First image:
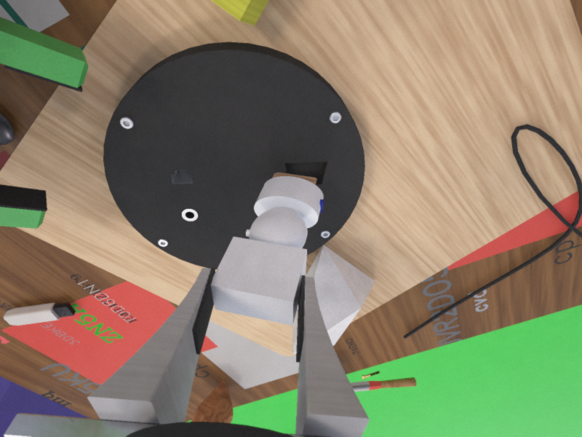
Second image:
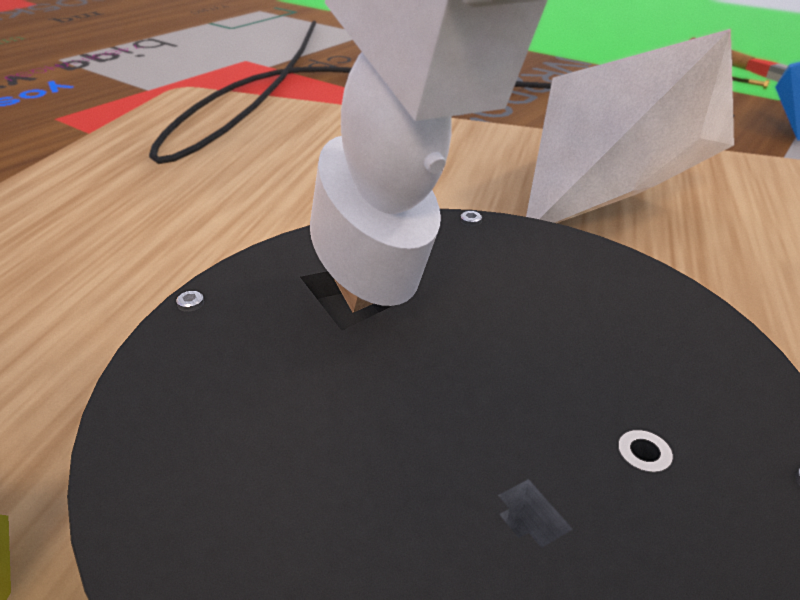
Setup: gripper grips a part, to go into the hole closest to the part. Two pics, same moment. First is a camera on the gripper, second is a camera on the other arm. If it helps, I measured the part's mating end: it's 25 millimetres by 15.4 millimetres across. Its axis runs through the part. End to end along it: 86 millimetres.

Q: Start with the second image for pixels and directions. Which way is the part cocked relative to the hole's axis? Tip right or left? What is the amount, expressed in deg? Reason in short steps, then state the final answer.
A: Tip at (358, 271)
50 mm back along its center line: (402, 91)
If it were straight, that would be at (350, 58)
The difference has a component of 48.0 px right
At about 5.32 px/mm, that's 48.0 / 5.32 = 9.0 mm
Its rear end leans asin(9.0 / 50) = 10° that way, so its tip points left
So: Left, 10°
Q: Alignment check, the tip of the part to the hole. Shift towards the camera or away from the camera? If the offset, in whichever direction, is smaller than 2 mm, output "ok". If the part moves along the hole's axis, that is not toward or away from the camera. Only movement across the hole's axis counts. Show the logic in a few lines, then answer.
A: The second image: tip at (358, 271), hole at (348, 293)
The first image: tip at (296, 184), hole at (305, 174)
Let g be the gap along the axis, d the offset away from the second image's camera, and s the offset to the right in the second image
s ≈ 2.9 mm
In the second image it looks 5.2 mm out along the axis: 0.81 g + 0.59 d - 0.01 s = 5.2
In the first image it looks -7.0 mm across the axis (right is positive): 0.8 d - 0.6 s = -7.0
Solving: g = 11.2 mm, d = -6.6 mm
So: Away
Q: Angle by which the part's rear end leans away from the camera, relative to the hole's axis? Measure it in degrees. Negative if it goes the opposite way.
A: -15
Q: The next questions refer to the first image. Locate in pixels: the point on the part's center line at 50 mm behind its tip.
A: (274, 244)
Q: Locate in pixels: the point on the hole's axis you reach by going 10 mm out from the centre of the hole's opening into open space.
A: (307, 182)
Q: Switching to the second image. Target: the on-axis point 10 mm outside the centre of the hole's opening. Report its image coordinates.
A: (346, 260)
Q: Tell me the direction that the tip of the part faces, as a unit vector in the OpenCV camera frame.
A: [-0.22, 0.62, 0.76]
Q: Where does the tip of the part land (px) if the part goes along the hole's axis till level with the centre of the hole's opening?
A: (360, 307)
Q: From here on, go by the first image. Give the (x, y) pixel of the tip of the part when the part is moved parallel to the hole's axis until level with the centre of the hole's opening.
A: (294, 174)
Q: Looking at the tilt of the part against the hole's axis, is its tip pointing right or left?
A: Right
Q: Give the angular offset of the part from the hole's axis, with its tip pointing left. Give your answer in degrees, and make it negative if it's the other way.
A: -18
